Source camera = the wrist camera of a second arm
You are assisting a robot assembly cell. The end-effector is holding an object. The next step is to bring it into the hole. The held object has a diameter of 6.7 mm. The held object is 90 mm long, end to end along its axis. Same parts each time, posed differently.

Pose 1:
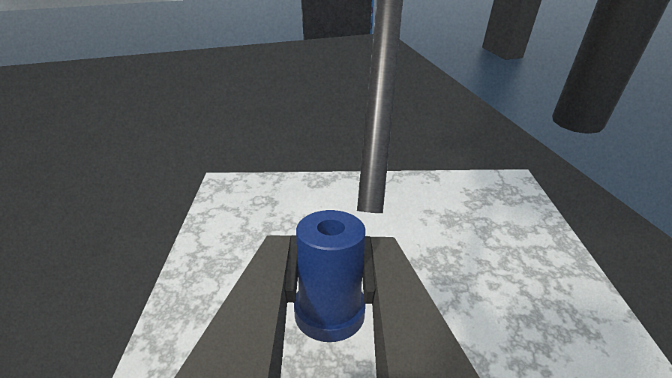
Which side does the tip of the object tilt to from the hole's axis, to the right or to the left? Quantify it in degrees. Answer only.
left, 3°
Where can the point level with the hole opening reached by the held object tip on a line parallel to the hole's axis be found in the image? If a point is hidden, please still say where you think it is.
(368, 223)
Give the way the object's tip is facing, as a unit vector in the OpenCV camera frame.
[-0.09, 1.00, 0.00]
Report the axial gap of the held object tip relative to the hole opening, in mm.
3 mm

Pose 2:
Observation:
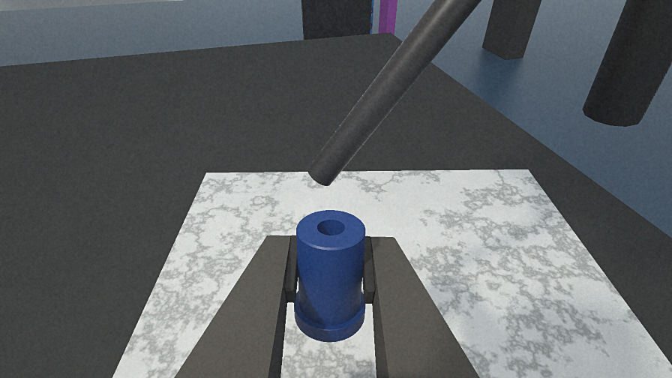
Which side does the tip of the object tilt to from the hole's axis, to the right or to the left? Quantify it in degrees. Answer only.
left, 33°
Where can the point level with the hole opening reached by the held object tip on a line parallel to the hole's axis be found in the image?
(319, 223)
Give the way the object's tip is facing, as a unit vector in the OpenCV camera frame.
[-0.57, 0.67, 0.47]
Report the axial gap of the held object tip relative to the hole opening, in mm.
14 mm

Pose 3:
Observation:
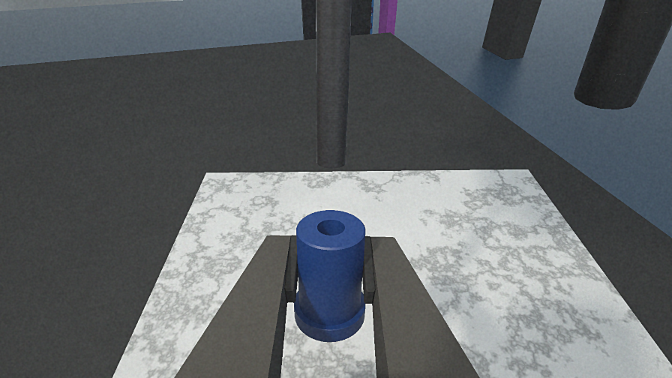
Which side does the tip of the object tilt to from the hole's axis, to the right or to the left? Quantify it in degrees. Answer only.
0°
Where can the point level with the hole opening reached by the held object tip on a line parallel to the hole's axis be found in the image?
(330, 227)
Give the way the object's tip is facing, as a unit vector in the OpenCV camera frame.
[-0.02, 0.88, 0.47]
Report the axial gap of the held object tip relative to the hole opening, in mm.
18 mm

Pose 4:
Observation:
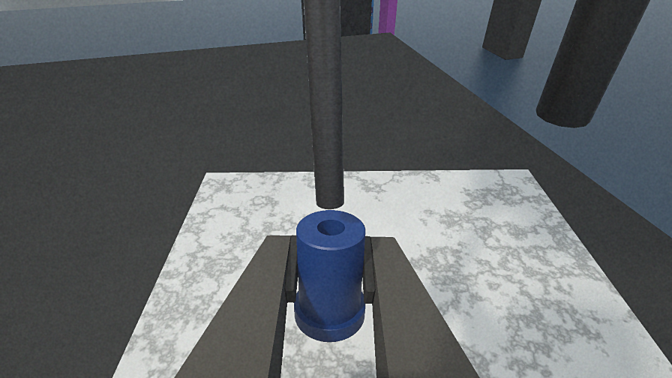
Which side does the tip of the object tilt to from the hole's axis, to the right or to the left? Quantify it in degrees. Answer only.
right, 3°
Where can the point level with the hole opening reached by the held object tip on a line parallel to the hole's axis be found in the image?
(329, 232)
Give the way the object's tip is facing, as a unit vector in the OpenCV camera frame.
[0.03, 0.89, 0.45]
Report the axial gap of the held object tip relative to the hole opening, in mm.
9 mm

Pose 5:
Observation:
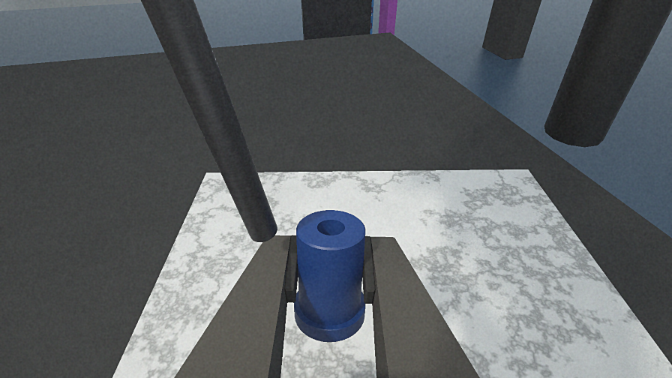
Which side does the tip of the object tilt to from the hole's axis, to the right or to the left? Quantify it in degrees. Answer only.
right, 10°
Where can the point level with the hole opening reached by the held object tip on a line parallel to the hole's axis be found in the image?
(264, 239)
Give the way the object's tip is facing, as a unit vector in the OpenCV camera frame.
[0.13, 0.72, 0.68]
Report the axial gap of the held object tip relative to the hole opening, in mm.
2 mm

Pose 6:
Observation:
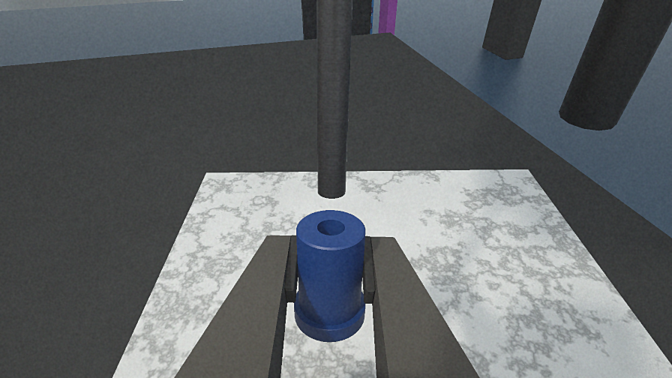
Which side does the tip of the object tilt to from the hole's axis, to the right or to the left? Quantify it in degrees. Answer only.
0°
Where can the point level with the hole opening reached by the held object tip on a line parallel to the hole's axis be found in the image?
(331, 227)
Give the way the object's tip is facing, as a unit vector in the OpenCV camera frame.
[-0.02, 0.88, 0.47]
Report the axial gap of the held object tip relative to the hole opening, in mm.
10 mm
